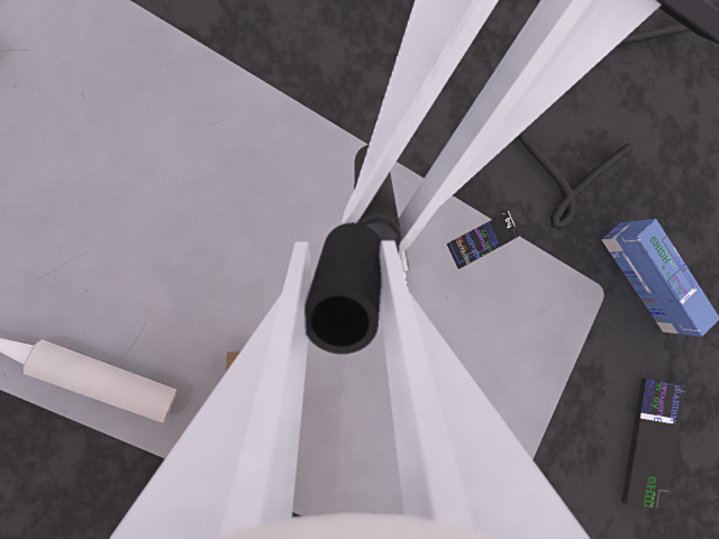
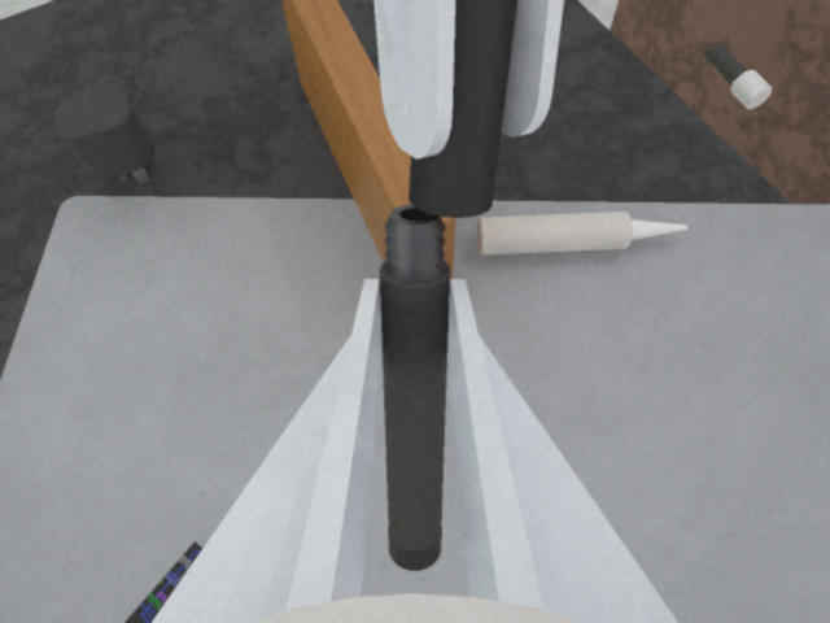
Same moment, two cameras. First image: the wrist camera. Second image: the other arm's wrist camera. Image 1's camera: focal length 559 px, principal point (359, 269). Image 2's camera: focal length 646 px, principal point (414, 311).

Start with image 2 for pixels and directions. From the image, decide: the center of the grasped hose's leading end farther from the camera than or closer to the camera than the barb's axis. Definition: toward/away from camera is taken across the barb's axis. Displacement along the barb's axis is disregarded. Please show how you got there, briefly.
Image 2: leading end at (450, 201), barb at (415, 214)
Image 1: leading end at (353, 250), barb at (378, 254)
Let g be the gap along the axis, d the offset away from image 2's camera, and s the offset to the right in image 2
s ≈ 7.8 mm
In image 2 it looks 2.7 mm out along the axis: 0.91 g + 0.42 d - 0.01 s = 2.7
In image 1 it looks -7.4 mm across the axis (right is positive): -0.58 d - 0.82 s = -7.4
Solving: g = 2.3 mm, d = 1.7 mm
Answer: Farther
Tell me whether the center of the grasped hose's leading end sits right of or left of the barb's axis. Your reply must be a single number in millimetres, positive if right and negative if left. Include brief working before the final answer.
Leading end at (450, 201), barb at (415, 214)
Gap along the axis ≈ 2.2 mm
Pushed straight on, it lands at (450, 211)
Its miss has a component of 35.1 px right
Scale that way ≈ 4.51 px/mm
Offset = 35.1 / 4.51 = 7.8 mm
Answer: 7.8
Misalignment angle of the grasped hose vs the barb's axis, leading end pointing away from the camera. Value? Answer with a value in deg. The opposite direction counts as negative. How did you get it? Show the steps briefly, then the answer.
Leading end at (450, 201)
30 mm back along its center line: (462, 58)
If it were straight, that would be at (455, 58)
The difference has a component of 1.3 px farther from the camera
At about 1.14 px/mm, that's 1.3 / 1.14 = 1.1 mm
Its tail end leans asin(1.1 / 30) = 2° that way, so its leading end points closer to the camera
Answer: -2
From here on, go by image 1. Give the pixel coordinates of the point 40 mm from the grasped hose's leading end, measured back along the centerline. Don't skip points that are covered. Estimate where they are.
(341, 316)
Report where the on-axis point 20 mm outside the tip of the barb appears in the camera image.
(380, 283)
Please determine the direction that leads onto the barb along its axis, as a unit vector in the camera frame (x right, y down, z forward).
[0.00, -0.43, 0.90]
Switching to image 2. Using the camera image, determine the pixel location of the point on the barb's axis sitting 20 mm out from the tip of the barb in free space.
(415, 124)
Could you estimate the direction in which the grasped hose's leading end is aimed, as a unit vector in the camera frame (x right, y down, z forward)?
[-0.05, 0.85, 0.52]
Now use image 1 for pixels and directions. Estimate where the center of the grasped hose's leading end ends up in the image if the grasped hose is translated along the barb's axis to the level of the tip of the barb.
(353, 247)
